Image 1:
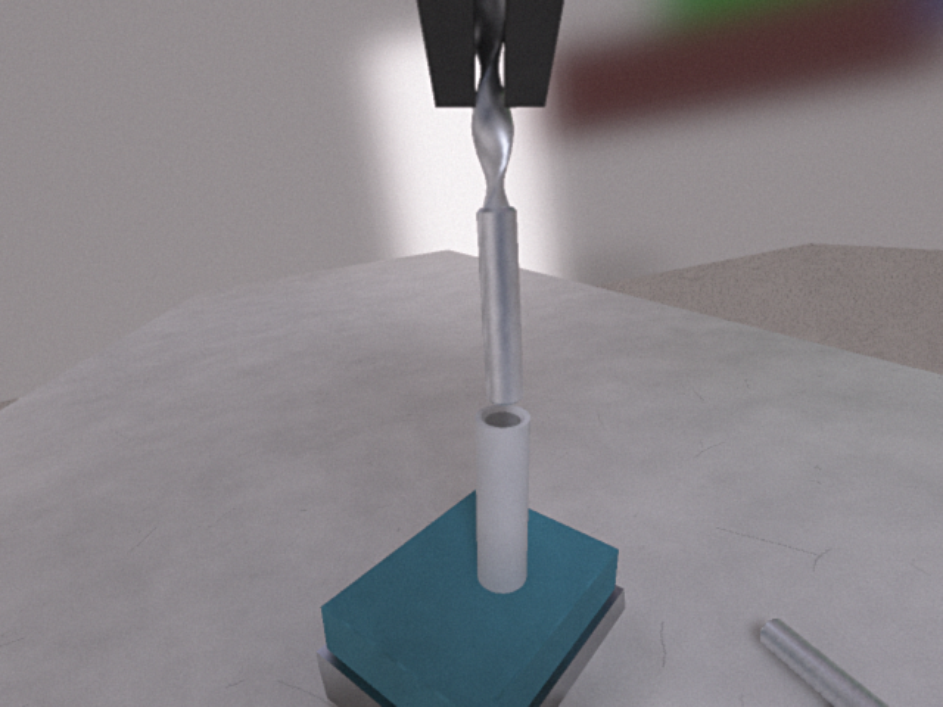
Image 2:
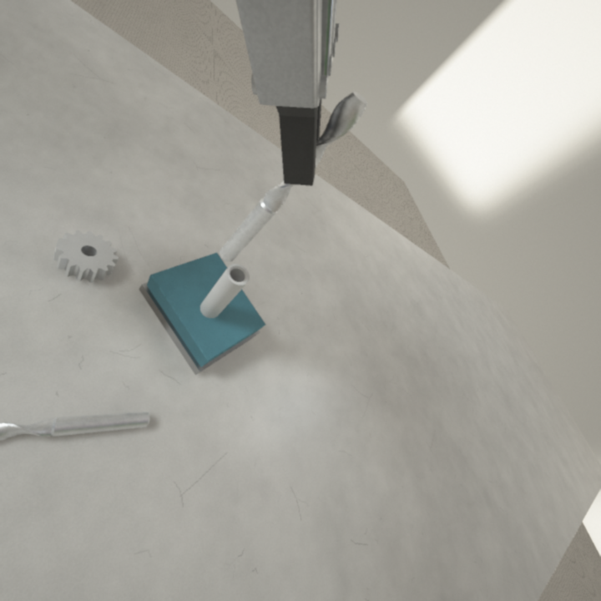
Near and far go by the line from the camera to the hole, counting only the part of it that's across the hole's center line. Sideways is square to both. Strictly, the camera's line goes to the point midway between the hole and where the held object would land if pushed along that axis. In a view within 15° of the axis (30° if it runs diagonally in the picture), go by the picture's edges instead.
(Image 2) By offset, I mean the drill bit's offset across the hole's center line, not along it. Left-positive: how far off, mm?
11.1 mm
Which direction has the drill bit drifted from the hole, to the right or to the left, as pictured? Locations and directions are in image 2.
It has drifted to the left.
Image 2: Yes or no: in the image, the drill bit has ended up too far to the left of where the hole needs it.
Yes
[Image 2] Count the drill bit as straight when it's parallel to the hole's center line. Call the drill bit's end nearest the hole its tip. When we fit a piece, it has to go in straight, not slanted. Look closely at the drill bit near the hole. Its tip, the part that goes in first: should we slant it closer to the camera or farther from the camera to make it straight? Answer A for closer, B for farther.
B
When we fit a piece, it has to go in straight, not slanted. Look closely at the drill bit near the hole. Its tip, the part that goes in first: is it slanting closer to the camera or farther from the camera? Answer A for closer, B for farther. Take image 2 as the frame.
A
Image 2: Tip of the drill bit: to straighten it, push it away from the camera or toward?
Away
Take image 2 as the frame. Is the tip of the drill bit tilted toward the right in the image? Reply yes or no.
no
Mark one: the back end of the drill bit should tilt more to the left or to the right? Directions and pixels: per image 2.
left
